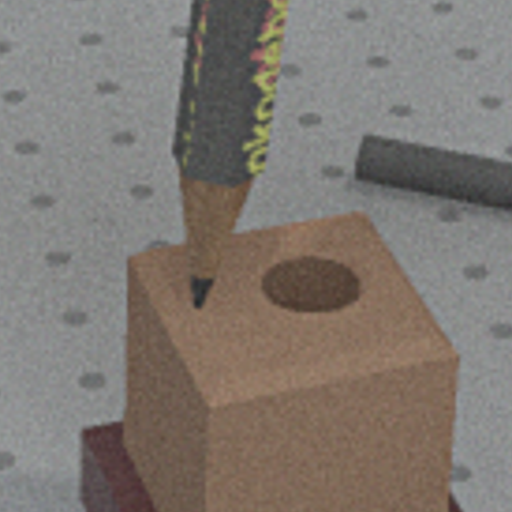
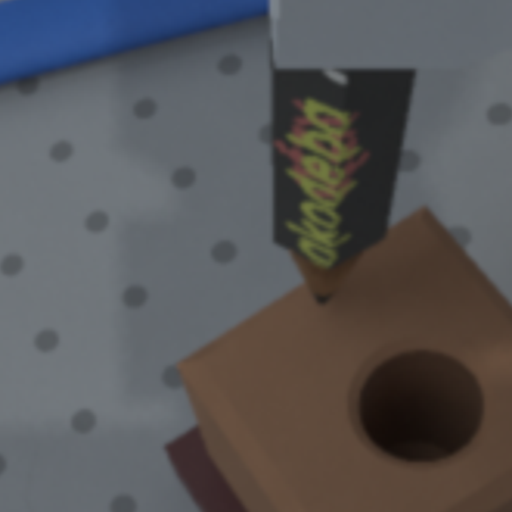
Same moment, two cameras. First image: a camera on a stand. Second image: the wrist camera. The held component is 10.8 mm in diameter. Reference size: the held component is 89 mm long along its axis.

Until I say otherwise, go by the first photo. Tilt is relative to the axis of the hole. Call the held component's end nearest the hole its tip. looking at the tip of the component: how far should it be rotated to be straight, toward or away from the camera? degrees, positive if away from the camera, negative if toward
+3°

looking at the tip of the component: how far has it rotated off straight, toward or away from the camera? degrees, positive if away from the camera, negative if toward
-3°

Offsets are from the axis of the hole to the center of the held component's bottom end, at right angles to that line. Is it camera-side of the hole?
Yes.

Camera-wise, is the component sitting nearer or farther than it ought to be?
nearer

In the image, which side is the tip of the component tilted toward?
Left

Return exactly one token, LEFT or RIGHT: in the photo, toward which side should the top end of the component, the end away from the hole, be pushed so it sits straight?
LEFT

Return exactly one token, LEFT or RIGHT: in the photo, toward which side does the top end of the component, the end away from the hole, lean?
RIGHT

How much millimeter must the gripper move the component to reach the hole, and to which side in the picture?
13.0 mm to the right

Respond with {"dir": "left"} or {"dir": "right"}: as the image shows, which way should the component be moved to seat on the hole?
{"dir": "right"}
